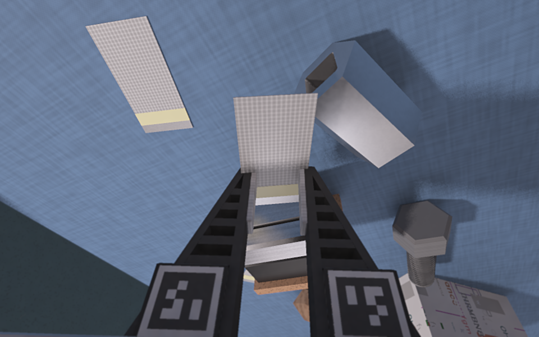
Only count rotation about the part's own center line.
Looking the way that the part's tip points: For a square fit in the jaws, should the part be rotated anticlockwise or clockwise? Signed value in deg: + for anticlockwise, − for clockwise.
-8
